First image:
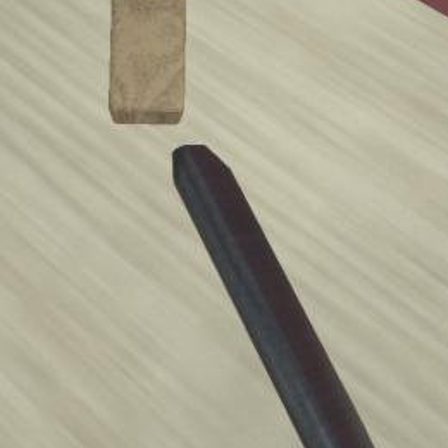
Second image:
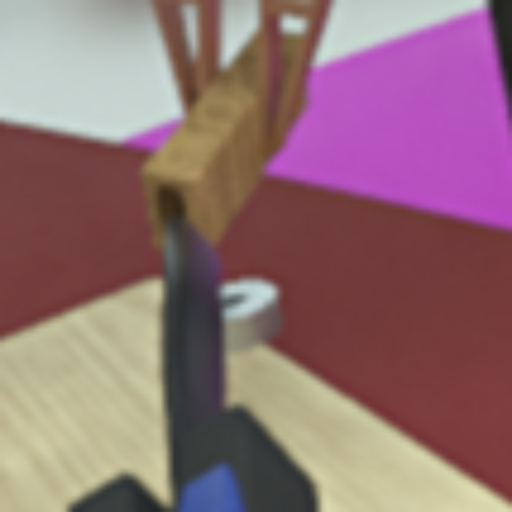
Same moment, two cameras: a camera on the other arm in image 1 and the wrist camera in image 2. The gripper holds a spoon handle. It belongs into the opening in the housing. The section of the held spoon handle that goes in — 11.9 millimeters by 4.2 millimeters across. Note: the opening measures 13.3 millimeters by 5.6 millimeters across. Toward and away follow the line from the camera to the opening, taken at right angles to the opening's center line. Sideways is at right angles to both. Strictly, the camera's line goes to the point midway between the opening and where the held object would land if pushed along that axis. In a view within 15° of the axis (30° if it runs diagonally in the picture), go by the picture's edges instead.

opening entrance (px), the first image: [146, 118]
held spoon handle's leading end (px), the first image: [189, 149]
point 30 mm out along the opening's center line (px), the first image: [141, 349]
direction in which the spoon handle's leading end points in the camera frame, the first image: [-0.42, -0.83, 0.37]
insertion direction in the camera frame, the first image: [0.02, -0.99, 0.17]
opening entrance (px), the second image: [172, 216]
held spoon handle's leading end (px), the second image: [193, 235]
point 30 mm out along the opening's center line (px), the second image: [84, 337]
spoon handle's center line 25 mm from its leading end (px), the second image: [193, 313]
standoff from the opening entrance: 0.0041 m
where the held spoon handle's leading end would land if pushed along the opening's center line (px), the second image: [204, 219]
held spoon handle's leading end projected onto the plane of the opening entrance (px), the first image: [189, 118]

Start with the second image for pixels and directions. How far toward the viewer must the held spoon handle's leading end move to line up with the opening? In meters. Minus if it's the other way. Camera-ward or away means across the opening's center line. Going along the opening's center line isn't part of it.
-0.0038

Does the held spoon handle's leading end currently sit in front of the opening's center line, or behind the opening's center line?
in front

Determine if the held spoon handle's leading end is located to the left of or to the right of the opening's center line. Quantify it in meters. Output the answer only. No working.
right, 0.0044 m

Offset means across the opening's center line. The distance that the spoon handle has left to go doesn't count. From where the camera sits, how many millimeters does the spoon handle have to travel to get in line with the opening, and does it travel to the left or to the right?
4.4 mm, to the left

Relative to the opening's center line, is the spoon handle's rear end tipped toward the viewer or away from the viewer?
toward

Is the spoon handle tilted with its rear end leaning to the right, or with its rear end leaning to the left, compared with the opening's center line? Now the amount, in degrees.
right, 14°

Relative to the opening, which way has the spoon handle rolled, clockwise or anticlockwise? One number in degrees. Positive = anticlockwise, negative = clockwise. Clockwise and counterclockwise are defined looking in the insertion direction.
34

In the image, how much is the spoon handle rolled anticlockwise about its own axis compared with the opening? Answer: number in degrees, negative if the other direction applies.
34

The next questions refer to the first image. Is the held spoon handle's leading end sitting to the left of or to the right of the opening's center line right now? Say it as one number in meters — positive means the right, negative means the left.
0.0058

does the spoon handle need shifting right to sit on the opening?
no
